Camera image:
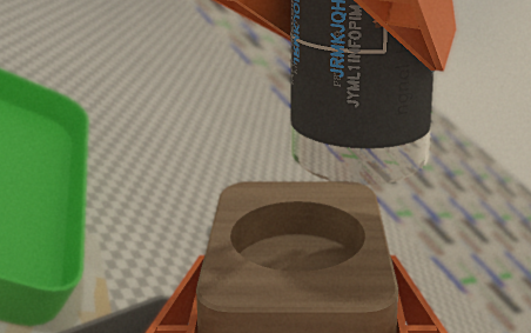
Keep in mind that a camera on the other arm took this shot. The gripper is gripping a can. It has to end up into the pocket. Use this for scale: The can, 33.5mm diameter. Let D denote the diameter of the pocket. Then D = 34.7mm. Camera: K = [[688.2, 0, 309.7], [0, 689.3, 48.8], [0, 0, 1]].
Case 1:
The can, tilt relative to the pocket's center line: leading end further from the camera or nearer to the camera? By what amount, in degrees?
0°

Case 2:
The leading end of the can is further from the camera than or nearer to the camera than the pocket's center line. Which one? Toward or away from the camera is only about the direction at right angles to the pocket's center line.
Nearer

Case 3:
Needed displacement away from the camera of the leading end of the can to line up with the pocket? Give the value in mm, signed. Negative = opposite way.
3.6
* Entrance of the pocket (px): (297, 233)
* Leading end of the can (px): (359, 158)
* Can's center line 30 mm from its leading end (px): (362, 38)
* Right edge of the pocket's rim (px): (365, 234)
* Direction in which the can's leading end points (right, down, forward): [-0.01, 0.97, 0.26]
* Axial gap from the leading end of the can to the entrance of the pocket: 22.8 mm
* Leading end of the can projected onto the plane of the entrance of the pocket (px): (356, 242)
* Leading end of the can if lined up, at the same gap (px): (298, 151)
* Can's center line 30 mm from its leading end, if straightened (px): (362, 38)
